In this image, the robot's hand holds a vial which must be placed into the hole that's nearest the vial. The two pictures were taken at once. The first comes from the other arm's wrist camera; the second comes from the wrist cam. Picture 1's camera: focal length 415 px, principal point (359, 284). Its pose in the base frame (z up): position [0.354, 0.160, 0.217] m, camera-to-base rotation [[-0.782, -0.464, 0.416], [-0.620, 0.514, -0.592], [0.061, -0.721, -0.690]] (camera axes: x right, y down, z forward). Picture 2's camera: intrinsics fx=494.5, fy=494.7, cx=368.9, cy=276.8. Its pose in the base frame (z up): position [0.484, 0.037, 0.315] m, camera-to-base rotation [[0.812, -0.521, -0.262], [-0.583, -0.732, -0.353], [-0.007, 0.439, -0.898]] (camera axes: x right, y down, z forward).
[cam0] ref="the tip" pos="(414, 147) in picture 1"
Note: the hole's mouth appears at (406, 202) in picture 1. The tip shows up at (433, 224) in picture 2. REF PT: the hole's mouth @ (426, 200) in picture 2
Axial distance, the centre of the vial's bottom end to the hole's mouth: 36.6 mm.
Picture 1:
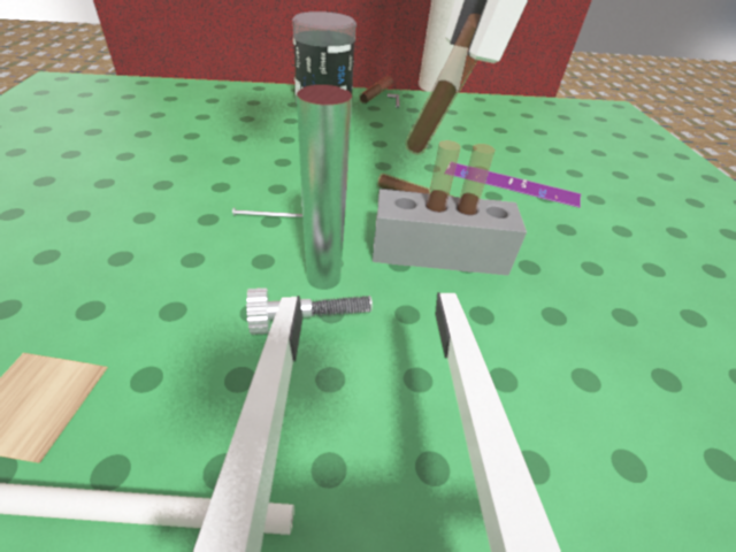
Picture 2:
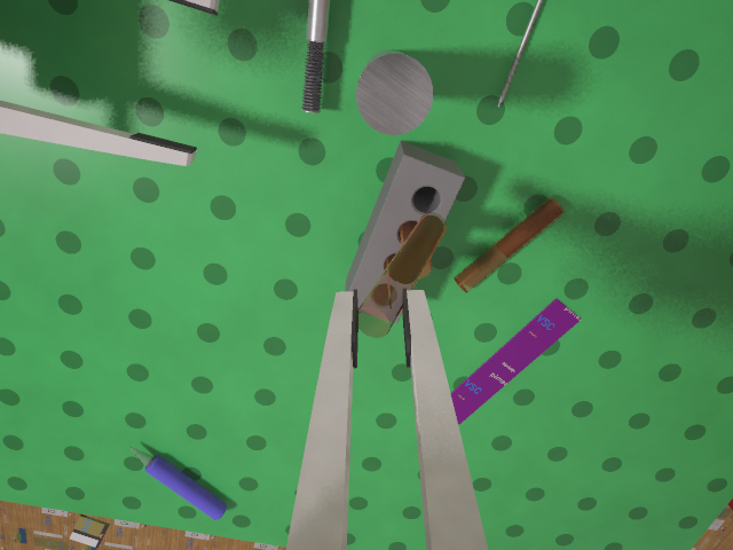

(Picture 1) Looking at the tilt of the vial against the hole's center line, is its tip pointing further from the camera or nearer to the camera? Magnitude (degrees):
16.6° further
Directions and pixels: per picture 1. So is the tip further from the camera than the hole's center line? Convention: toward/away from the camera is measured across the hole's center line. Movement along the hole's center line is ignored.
No
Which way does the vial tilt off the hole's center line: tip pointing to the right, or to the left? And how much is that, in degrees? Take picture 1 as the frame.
15.8° left
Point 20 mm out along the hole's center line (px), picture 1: (410, 173)
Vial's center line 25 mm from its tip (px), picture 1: (433, 112)
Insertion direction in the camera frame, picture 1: [-0.06, 0.72, 0.69]
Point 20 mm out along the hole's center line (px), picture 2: (431, 213)
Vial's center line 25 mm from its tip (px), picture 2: (415, 252)
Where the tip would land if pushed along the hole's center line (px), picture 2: (425, 199)
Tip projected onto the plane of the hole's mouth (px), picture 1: (405, 203)
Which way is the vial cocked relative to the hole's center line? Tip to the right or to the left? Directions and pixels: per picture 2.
Right
